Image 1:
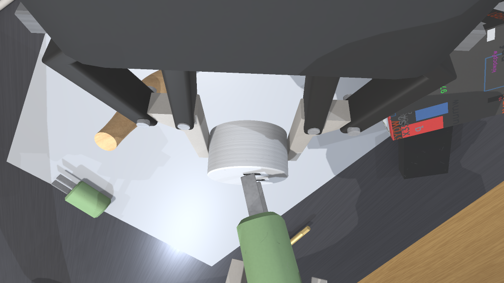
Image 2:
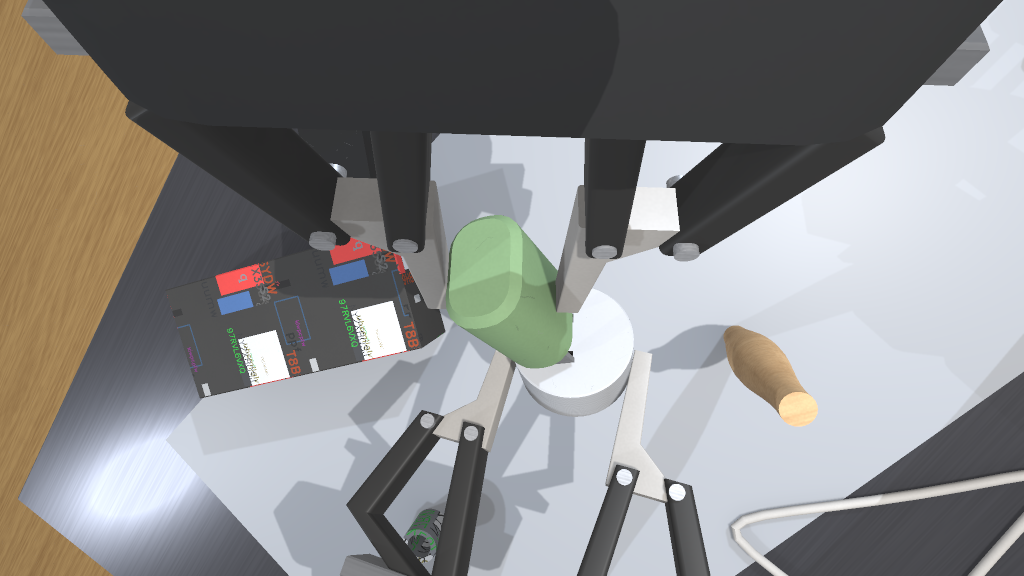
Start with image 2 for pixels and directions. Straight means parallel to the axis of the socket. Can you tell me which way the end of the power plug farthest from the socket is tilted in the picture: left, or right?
Left

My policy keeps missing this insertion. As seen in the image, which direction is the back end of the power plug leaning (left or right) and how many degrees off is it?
Left, 16 degrees

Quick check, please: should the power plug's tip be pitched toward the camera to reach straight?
Yes

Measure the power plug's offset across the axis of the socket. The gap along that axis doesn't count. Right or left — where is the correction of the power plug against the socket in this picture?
Left

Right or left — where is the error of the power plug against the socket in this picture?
Right

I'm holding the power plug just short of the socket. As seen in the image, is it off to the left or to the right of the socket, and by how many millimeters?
To the right, 1 mm

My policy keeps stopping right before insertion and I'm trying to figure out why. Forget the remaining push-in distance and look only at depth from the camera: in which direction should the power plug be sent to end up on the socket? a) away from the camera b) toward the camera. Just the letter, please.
a

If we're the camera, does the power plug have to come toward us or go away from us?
away from us

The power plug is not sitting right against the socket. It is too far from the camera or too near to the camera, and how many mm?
Too near to the camera, by 2 mm.
